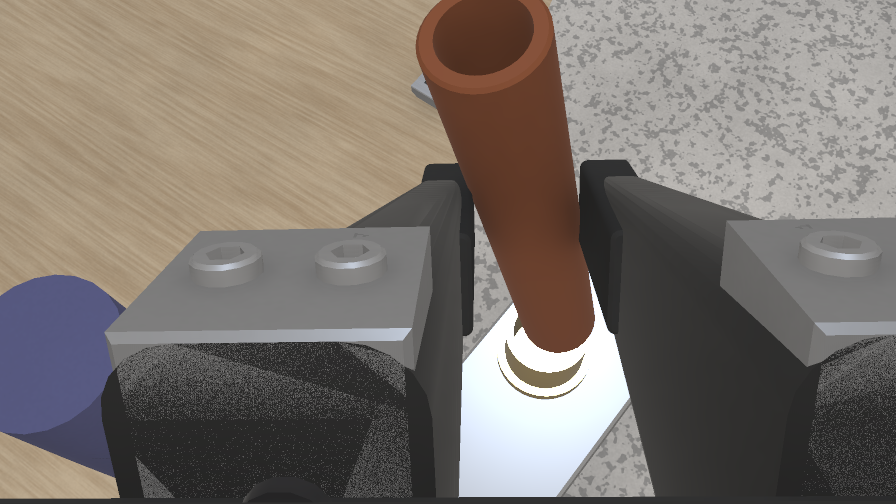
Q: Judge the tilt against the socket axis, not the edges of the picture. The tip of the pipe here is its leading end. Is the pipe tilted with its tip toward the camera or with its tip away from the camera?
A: It's tilted 2.3° with its tip away from the camera.
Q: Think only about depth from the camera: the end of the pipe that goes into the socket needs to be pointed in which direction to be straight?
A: Toward the camera
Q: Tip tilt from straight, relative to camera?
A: 2.3° away from the camera.
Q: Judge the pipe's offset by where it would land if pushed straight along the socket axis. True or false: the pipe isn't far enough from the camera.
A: True
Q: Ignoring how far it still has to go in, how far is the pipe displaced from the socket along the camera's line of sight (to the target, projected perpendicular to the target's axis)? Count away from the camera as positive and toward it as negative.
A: -3 mm
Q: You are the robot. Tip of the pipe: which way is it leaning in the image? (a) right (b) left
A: a
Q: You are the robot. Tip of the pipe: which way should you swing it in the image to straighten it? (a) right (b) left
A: b
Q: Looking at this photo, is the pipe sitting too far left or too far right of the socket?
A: It's sitting too far right.
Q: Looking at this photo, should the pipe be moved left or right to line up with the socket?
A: It should be moved left.
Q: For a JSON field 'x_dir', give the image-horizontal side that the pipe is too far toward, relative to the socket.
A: right
